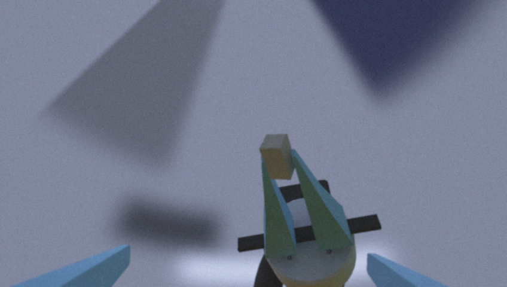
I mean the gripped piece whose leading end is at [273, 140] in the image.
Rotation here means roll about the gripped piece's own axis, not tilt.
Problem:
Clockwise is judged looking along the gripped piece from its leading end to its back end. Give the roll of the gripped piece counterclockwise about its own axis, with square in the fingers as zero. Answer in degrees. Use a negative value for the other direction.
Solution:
-19.3
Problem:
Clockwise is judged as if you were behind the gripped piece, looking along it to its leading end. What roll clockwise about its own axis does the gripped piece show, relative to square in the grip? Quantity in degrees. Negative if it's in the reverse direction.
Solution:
-19.3
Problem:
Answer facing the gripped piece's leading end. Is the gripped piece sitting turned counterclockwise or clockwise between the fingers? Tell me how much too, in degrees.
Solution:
Clockwise, 19.3°
